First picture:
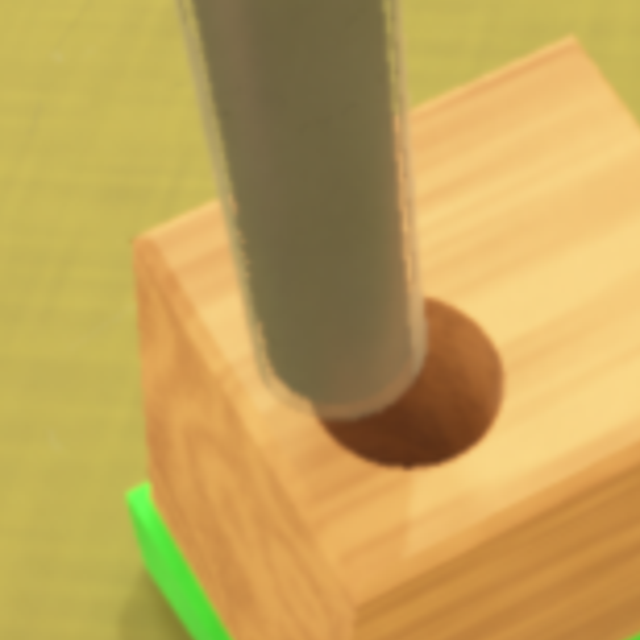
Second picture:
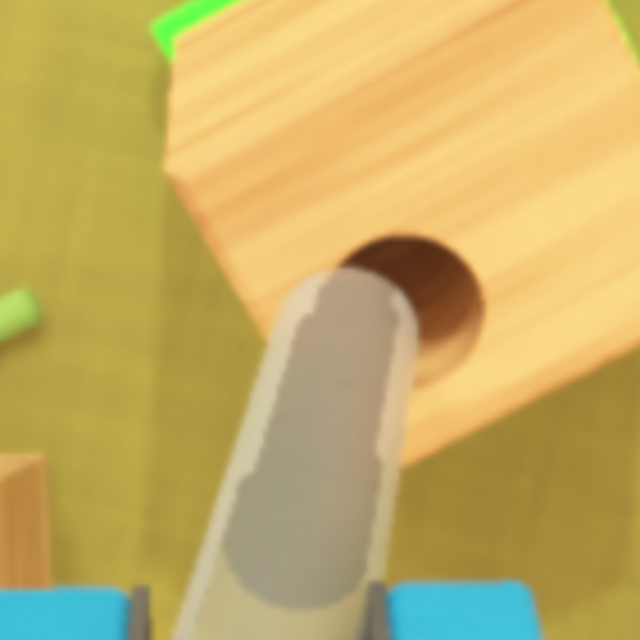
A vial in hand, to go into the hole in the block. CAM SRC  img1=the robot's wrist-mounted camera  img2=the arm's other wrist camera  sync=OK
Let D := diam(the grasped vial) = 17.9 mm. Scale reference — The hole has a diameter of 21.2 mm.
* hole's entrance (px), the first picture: (405, 380)
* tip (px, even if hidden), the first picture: (339, 348)
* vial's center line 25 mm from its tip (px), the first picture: (320, 213)
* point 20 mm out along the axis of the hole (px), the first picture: (421, 286)
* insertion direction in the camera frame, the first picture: [-0.01, 0.38, 0.93]
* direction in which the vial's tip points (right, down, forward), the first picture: [0.12, 0.41, 0.91]
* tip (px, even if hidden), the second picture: (347, 335)
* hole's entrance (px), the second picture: (402, 313)
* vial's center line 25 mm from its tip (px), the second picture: (330, 405)
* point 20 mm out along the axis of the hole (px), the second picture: (414, 370)
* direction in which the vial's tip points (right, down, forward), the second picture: [0.06, -0.41, 0.91]
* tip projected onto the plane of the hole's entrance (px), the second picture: (344, 315)
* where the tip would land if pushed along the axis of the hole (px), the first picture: (336, 381)

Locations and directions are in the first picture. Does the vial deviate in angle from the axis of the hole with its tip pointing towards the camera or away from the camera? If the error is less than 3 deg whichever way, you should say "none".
none

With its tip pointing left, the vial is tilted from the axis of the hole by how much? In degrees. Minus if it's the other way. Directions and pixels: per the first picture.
-7

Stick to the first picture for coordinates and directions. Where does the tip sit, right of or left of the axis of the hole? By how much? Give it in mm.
7 mm left

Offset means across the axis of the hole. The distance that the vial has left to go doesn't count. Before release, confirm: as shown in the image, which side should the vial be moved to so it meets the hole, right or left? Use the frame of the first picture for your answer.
Right

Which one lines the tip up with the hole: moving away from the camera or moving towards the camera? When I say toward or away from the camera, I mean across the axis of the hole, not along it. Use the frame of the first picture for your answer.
away

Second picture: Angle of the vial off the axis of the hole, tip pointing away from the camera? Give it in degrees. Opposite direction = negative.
+3

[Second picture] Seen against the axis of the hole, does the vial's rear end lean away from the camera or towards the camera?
towards

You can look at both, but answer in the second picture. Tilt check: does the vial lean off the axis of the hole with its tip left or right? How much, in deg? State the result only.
7 deg right

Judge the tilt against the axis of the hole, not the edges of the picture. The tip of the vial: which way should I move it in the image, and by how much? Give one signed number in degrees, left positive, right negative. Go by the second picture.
7°

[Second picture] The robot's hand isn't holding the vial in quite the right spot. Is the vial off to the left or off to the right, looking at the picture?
It's off to the left.
